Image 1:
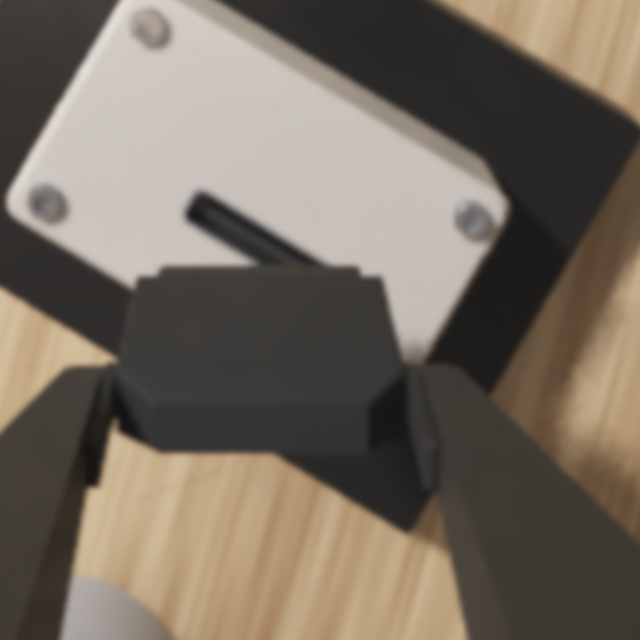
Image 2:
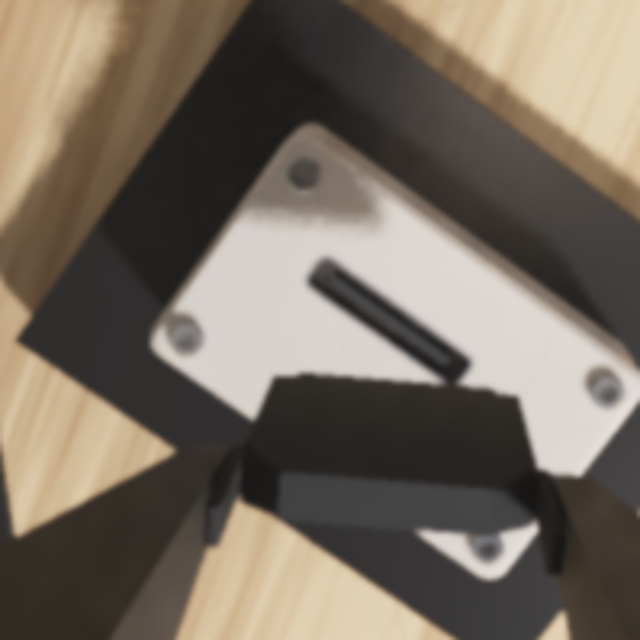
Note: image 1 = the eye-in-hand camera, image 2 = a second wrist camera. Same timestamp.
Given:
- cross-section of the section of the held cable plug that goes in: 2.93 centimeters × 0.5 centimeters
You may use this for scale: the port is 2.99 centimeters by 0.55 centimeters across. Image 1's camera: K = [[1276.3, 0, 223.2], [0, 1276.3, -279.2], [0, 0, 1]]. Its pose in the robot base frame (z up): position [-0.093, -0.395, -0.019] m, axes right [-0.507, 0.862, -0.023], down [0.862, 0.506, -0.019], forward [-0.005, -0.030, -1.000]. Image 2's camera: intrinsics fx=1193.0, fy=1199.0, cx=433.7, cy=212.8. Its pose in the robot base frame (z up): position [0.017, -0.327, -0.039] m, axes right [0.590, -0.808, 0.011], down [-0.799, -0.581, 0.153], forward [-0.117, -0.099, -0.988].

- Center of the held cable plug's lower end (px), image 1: (259, 281)
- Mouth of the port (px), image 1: (269, 250)
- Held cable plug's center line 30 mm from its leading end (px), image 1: (260, 385)
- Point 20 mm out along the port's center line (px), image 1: (271, 305)
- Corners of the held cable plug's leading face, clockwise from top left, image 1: (157, 263), (361, 263), (361, 298), (157, 298)
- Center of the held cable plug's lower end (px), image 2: (395, 395)
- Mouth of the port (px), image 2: (390, 322)
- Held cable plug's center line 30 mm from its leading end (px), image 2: (390, 472)
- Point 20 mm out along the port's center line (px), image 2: (386, 355)
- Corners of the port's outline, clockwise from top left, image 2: (324, 255), (474, 361), (454, 388), (304, 282)
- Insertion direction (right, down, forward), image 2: [-0.01, -0.15, 0.99]
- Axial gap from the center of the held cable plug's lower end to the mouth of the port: 23 mm
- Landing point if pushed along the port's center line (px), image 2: (398, 352)
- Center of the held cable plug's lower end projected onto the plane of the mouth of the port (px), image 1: (258, 221)
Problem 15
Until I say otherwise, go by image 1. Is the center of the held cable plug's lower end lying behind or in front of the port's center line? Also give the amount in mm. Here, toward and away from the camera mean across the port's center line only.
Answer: In front, 5 mm
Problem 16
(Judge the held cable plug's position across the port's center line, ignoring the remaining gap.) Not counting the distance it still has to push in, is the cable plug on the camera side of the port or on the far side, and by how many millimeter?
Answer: On the camera side, 5 mm.
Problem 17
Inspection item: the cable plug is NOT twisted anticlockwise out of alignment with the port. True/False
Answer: False
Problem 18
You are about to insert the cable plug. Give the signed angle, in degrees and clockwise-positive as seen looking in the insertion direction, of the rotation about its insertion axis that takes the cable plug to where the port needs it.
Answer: +31°
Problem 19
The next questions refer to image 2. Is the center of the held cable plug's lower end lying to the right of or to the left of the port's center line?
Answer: Right
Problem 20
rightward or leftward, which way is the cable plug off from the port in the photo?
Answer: rightward
